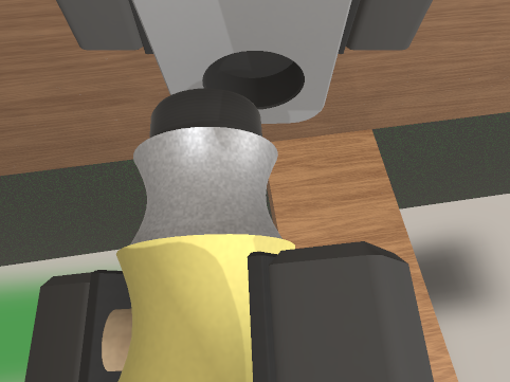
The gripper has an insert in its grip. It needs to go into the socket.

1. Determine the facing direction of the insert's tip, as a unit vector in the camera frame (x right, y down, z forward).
[-0.06, -0.88, 0.47]

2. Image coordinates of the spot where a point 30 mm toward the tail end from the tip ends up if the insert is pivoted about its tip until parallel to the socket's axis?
(197, 302)

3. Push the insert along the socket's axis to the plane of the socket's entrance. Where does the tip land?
(208, 72)

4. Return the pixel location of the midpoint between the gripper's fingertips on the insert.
(209, 265)

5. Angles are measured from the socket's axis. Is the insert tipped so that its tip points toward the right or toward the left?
Its tip points toward the left.

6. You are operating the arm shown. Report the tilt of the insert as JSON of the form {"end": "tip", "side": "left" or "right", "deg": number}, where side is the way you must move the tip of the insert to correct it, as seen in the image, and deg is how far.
{"end": "tip", "side": "right", "deg": 3}

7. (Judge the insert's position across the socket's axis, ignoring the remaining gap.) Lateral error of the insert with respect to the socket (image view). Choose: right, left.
Left

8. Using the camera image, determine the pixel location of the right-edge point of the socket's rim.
(301, 84)

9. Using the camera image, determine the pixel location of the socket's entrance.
(253, 83)

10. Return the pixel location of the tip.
(206, 117)

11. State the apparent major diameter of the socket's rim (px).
98 px

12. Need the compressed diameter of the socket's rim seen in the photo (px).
57 px

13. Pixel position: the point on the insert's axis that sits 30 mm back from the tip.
(208, 302)

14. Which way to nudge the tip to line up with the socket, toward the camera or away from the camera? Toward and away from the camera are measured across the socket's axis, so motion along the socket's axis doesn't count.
away

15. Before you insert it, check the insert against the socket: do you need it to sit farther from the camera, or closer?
Farther
